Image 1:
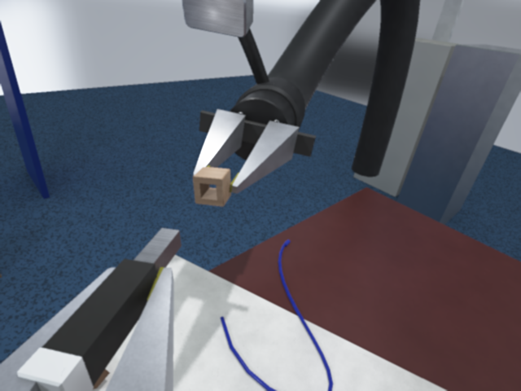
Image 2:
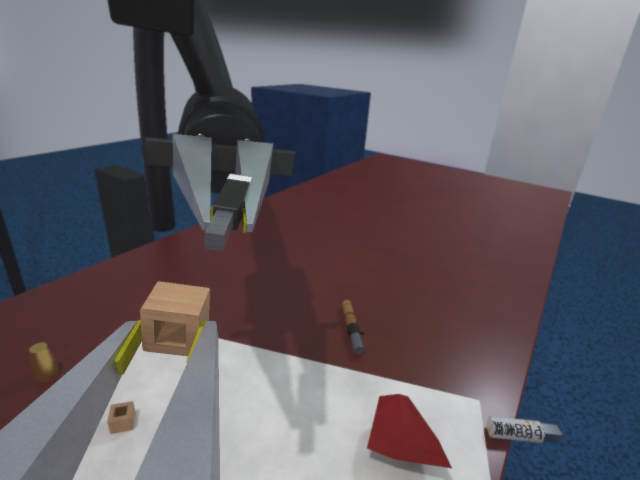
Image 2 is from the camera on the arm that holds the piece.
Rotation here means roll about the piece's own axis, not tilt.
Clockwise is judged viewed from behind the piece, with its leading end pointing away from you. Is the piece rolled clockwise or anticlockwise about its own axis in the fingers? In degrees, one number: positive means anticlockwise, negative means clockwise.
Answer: -9.1

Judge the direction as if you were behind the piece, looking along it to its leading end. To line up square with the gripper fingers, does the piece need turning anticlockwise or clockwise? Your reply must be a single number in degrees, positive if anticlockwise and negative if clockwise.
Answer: 9.1

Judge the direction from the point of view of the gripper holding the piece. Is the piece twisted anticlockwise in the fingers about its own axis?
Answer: no

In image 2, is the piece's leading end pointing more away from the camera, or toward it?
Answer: away

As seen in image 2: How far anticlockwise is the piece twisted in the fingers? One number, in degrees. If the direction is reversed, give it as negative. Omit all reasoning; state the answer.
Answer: -9.1
